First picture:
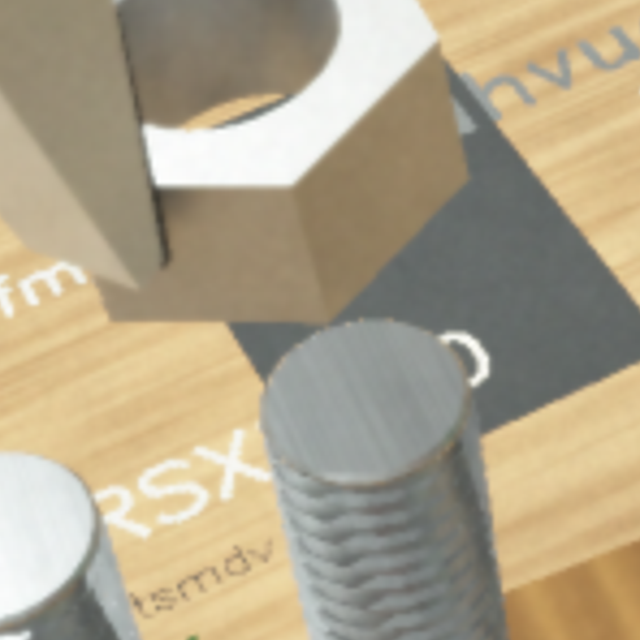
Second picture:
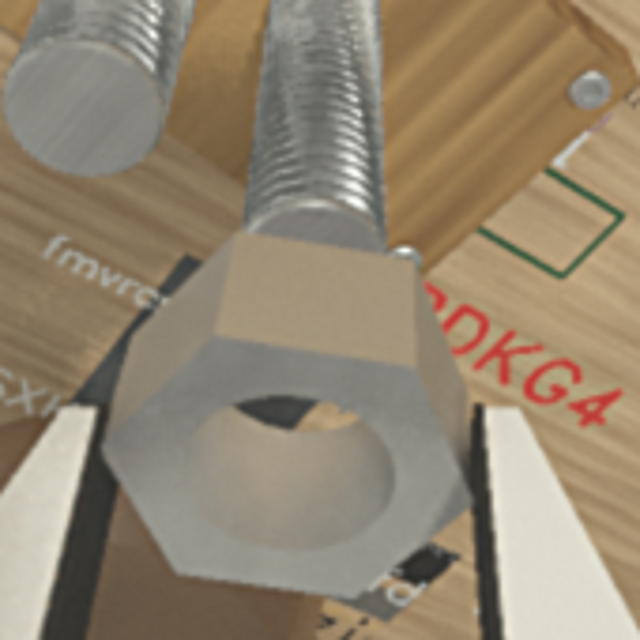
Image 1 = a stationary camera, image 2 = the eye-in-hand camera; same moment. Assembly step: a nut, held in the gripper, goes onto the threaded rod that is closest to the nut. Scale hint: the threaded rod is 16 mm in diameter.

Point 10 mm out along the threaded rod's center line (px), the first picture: (348, 305)

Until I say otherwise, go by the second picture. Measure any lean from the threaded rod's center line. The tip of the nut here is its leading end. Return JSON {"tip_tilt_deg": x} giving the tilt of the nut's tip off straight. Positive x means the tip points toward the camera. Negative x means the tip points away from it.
{"tip_tilt_deg": -2}

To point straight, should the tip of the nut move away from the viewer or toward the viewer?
toward
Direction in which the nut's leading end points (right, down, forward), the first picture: [0.13, 0.71, 0.69]

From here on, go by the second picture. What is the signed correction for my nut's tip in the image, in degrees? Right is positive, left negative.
-2°

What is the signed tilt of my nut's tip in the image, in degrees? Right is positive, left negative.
2°
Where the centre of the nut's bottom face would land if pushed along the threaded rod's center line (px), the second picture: (309, 220)
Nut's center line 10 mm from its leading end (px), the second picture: (292, 443)

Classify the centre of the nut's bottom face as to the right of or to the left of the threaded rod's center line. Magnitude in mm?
0.5 mm left
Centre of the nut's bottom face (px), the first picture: (257, 181)

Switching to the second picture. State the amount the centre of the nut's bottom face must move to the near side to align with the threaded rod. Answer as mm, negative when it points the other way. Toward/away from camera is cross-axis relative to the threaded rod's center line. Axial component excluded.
-5.5

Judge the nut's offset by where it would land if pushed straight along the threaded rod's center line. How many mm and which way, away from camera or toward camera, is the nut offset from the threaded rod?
5.5 mm toward the camera.
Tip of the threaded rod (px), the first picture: (364, 395)
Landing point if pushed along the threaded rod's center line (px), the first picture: (298, 374)
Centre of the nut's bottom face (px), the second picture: (301, 361)
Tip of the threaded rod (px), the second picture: (312, 263)
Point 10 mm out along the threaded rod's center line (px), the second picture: (309, 327)
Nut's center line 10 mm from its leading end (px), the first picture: (227, 78)

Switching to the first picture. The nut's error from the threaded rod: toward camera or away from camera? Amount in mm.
Away from camera, 3.3 mm.

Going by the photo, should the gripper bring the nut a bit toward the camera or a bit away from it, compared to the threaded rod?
A bit toward the camera, 3.3 mm.
